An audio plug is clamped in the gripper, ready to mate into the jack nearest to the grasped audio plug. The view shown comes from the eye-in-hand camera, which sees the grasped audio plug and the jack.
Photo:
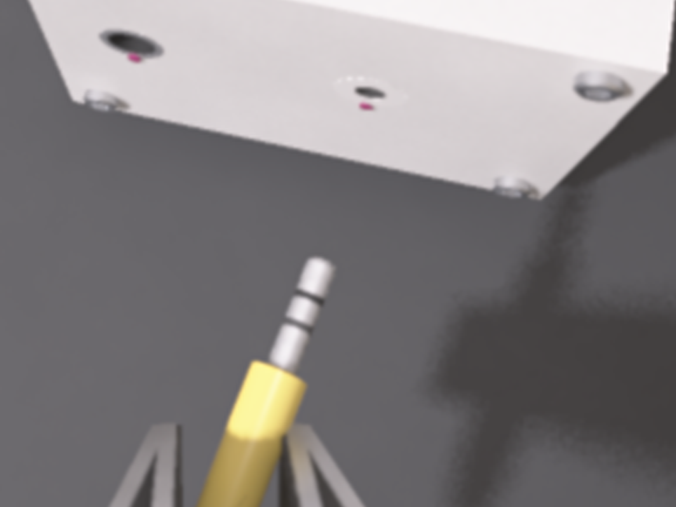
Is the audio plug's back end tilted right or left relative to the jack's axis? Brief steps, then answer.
Leading end at (323, 261)
20 mm back along its center line: (260, 423)
If it were straight, that would be at (288, 433)
The difference has a component of 29.8 px left
At about 8.94 px/mm, that's 29.8 / 8.94 = 3.3 mm
Its back end leans asin(3.3 / 20) = 9° that way, so its leading end points right
So: Left
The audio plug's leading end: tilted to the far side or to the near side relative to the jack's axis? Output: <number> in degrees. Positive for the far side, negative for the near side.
0
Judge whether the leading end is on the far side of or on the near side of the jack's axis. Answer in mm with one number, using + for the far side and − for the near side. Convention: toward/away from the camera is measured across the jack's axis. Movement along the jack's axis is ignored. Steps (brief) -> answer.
Leading end at (323, 261), jack at (370, 92)
Gap along the axis ≈ 25.2 mm
Pushed straight in, it lands at (363, 67)
Its miss has a component of 23.3 px to the near side
Scale that way ≈ 2.85 px/mm
Offset = 23.3 / 2.85 = 8.2 mm
So: -8.2
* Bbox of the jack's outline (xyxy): [354, 86, 386, 98]
